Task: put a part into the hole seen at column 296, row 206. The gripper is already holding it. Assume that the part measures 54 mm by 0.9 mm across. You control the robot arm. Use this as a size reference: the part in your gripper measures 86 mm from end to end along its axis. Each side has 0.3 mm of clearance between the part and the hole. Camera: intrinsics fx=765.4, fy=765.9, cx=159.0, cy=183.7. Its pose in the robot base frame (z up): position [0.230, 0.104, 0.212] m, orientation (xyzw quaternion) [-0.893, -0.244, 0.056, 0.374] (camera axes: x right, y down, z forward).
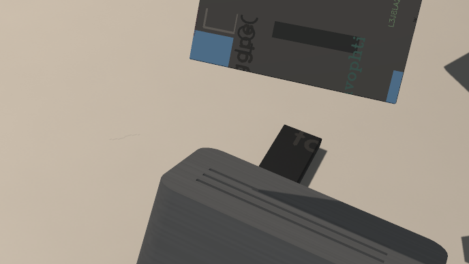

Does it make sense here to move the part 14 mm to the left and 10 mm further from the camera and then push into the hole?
No. That move goes the wrong way. Swing the part's back end 7.5° to the right and 9.4° nearer to the camera, pivoting on its tip. Roll it 3.1° anticlockwise, as seen from its back end. Shift the part 14 mm to the right and 10 mm further from the camera. Then guide it straight in.
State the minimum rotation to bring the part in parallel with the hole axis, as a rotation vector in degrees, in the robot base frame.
[8, 8, -3]
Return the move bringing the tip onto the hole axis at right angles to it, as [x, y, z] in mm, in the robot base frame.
[11.9, 11.1, -4.3]
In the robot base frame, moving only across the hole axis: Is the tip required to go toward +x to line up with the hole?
Yes
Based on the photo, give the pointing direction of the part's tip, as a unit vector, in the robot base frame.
[0.15, -0.48, -0.86]
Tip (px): (287, 80)
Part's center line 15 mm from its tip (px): (299, 19)
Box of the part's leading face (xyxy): [194, 60, 390, 103]
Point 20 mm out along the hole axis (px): (320, 143)
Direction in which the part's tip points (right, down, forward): [-0.16, 0.95, 0.26]
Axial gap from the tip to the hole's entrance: 36 mm
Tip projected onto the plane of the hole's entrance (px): (244, 204)
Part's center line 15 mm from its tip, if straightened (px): (307, 22)
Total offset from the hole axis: 17 mm
